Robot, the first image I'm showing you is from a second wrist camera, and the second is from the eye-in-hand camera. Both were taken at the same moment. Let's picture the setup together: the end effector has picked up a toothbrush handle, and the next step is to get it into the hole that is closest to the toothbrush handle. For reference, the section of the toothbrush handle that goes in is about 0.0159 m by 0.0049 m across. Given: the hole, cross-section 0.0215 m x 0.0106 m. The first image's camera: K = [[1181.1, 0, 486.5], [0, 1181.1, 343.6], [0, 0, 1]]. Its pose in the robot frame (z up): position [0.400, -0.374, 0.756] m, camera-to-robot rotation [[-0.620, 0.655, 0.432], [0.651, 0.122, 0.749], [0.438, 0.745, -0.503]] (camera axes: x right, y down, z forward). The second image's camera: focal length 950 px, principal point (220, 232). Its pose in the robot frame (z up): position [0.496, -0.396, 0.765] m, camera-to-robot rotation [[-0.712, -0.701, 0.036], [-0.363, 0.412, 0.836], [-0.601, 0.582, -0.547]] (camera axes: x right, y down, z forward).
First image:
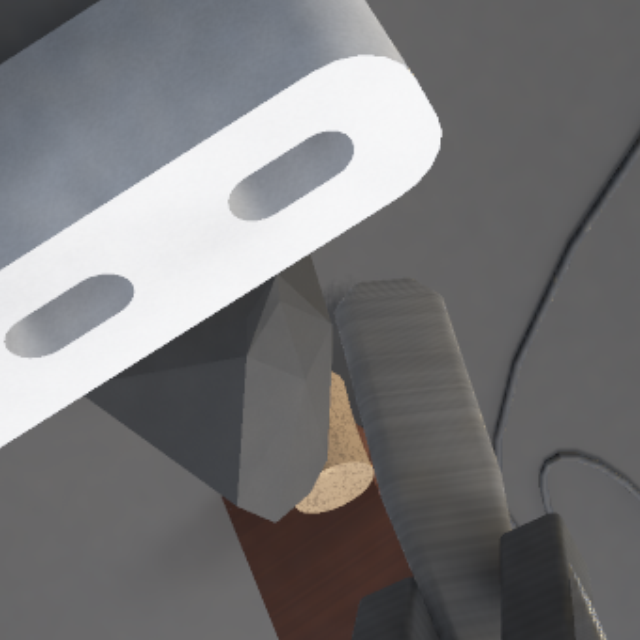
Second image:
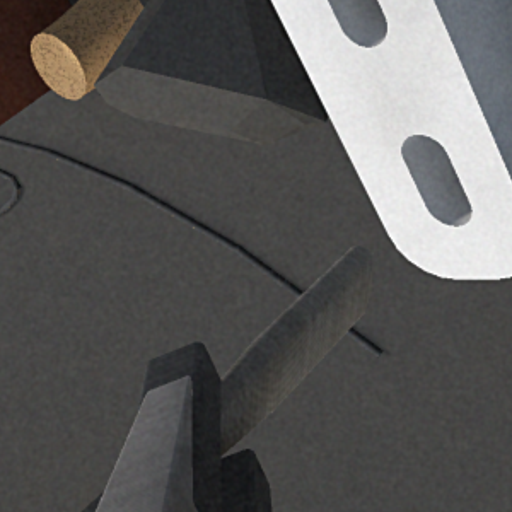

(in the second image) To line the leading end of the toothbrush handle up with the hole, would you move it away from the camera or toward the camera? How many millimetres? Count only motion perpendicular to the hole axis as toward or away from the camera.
toward, 5.1 mm

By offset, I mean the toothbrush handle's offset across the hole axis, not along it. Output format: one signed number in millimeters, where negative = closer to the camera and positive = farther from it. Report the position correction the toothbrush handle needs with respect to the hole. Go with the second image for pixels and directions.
-5.1

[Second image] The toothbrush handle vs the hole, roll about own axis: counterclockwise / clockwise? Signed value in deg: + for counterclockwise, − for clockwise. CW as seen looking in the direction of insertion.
-30

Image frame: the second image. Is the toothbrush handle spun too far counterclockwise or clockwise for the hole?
Clockwise

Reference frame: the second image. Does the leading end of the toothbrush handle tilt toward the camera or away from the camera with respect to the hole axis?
away

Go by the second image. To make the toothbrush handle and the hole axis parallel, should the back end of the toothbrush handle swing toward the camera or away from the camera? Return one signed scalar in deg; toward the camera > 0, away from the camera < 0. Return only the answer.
-11

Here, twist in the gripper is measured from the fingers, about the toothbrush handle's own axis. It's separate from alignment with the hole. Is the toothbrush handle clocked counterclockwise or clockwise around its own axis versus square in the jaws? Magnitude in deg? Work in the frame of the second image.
clockwise, 31°

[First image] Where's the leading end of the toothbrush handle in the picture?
(383, 286)

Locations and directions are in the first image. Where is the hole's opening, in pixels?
(291, 176)

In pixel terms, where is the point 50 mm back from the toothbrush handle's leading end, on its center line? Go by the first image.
(472, 590)

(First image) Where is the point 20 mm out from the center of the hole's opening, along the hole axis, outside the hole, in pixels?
(341, 270)

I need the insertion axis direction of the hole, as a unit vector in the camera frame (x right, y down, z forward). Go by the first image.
[-0.44, -0.75, 0.50]

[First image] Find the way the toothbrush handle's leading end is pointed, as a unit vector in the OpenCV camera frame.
[-0.27, -0.76, 0.60]

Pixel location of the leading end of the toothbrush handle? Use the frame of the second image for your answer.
(367, 271)

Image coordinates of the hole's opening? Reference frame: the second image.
(436, 181)

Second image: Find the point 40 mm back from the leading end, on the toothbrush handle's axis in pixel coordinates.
(247, 393)

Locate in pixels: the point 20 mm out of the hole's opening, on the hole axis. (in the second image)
(384, 242)

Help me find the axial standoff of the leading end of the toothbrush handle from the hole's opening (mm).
23.8 mm

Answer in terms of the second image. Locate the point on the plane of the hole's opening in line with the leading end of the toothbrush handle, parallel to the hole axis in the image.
(429, 199)

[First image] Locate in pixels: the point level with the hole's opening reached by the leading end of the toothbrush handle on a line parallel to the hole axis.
(322, 176)
